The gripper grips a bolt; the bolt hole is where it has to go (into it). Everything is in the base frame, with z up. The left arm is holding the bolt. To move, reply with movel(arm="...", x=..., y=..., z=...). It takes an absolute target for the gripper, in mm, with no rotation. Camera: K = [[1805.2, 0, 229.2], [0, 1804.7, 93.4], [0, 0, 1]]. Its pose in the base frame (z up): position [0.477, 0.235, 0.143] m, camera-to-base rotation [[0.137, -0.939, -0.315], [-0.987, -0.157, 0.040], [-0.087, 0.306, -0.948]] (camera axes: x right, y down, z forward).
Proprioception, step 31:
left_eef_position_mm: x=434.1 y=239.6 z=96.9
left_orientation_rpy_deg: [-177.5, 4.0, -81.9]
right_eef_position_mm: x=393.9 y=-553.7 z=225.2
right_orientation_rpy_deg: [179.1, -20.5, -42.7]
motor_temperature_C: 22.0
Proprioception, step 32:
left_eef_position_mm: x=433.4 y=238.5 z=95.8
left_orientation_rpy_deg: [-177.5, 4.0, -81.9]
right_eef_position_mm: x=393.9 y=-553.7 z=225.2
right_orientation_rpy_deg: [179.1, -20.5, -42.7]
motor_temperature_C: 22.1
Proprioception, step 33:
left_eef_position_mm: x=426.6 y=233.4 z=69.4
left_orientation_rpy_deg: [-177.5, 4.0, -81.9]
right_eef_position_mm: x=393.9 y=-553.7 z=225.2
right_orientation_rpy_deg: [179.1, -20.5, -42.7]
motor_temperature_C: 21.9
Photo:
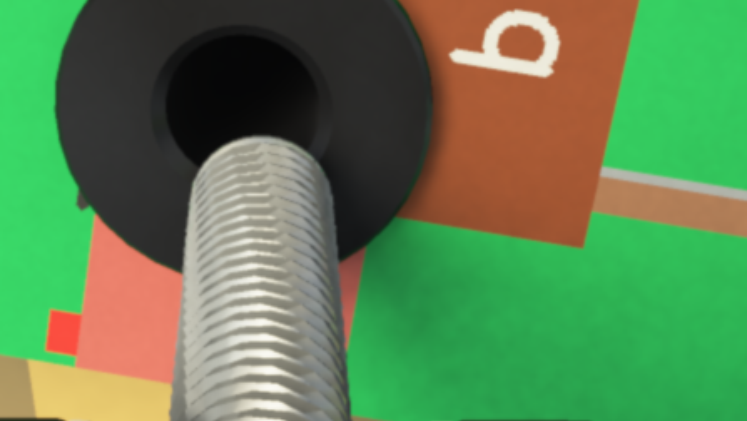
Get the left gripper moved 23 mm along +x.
movel(arm="left", x=449.6, y=233.4, z=69.4)
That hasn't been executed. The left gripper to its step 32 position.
movel(arm="left", x=433.4, y=238.5, z=95.8)
